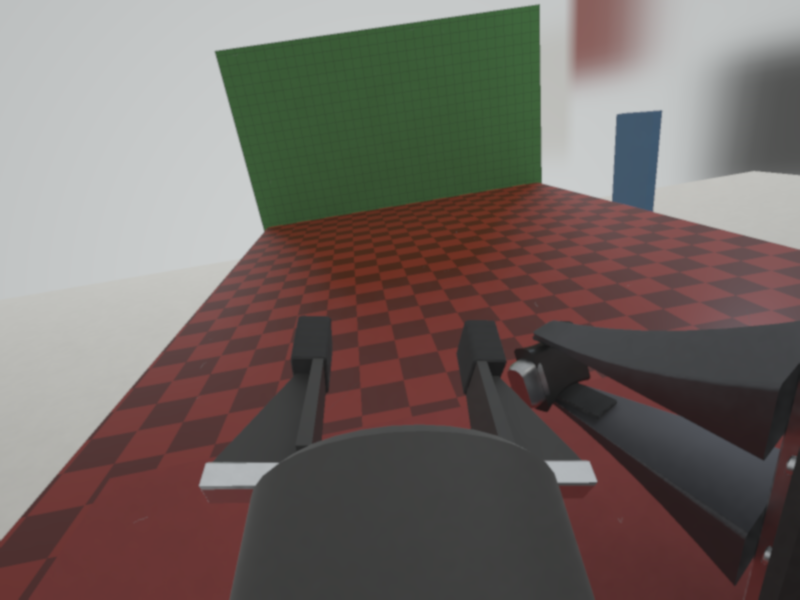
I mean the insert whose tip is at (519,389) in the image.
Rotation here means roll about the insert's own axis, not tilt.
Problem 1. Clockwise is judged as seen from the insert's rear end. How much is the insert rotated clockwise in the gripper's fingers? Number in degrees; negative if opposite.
16

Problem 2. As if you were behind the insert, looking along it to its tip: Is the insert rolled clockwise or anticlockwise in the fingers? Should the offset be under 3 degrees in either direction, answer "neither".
Clockwise

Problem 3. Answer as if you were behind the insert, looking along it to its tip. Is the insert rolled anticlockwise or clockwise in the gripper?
Clockwise

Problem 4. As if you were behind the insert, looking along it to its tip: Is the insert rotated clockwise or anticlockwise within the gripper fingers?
Clockwise
